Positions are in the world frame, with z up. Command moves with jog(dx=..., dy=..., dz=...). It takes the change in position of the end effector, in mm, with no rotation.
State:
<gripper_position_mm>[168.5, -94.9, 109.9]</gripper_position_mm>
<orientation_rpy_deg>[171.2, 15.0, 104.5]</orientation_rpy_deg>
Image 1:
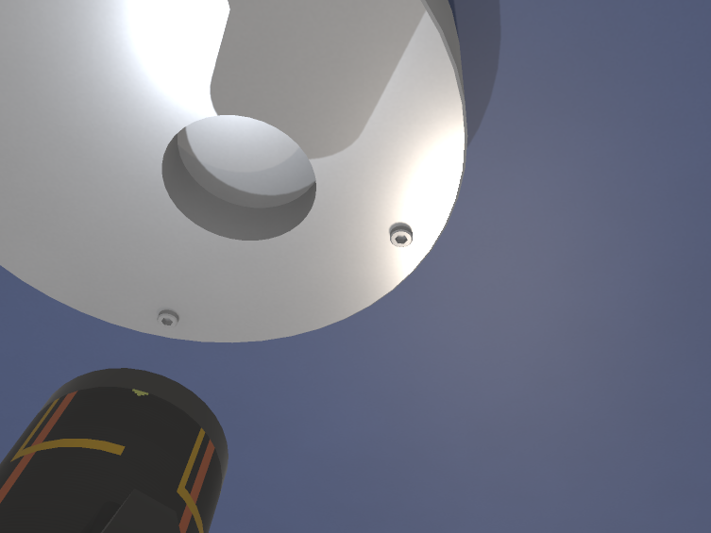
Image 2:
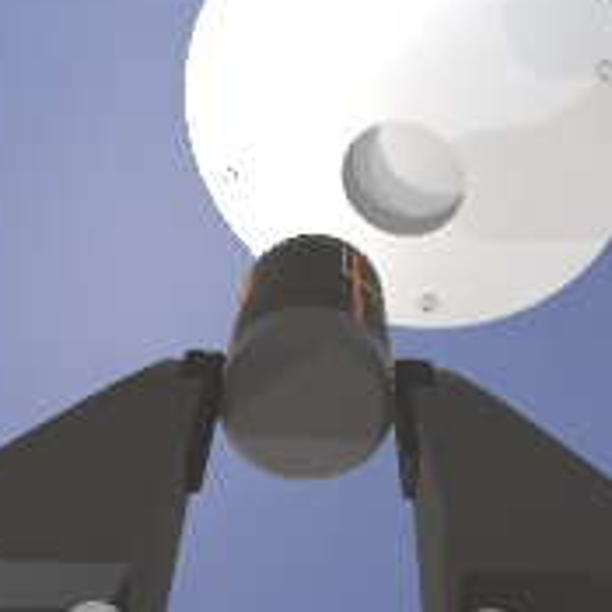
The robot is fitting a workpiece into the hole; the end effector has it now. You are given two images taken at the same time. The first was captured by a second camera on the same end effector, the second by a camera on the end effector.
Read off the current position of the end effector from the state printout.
[168.5, -94.9, 109.9]
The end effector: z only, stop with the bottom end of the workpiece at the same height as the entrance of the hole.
jog(dx=0.0, dy=0.0, dz=-56.1)
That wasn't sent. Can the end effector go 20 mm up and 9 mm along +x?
jog(dx=9.0, dy=0.0, dz=20.0)
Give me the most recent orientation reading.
[171.2, 15.0, 104.5]
